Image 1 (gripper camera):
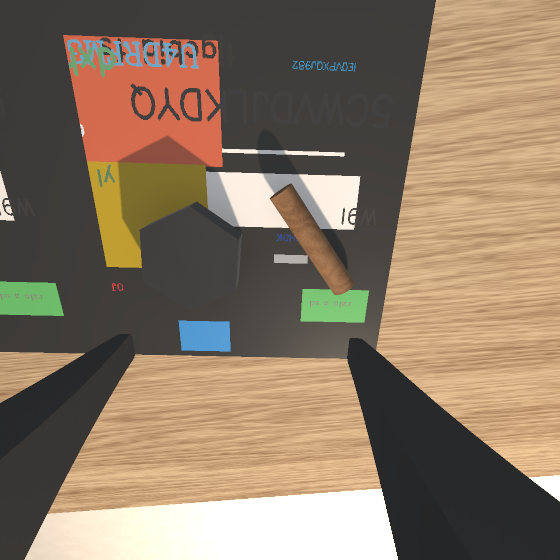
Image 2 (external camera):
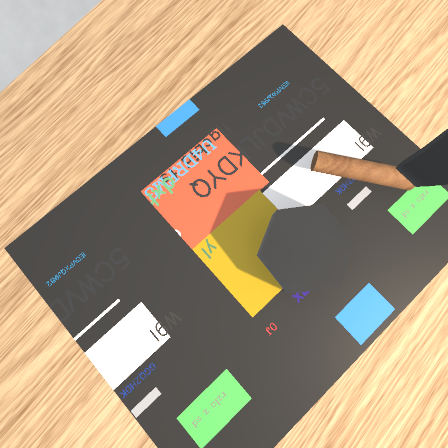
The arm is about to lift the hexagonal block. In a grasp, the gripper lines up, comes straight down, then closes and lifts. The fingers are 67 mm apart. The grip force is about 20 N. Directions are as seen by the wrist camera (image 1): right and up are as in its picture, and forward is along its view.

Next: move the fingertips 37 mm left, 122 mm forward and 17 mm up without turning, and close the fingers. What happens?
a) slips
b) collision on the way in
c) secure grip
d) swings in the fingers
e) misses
b

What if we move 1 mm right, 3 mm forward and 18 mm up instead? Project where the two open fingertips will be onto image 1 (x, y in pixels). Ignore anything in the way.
[139, 286] and [348, 290]

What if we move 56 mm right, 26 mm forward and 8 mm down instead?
[306, 351] and [475, 354]

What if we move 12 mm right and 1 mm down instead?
[171, 348] and [385, 352]

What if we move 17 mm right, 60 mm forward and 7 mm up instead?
[222, 307] and [357, 309]

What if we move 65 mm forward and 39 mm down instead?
[191, 395] and [321, 397]

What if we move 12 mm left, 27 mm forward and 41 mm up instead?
[133, 226] and [303, 230]
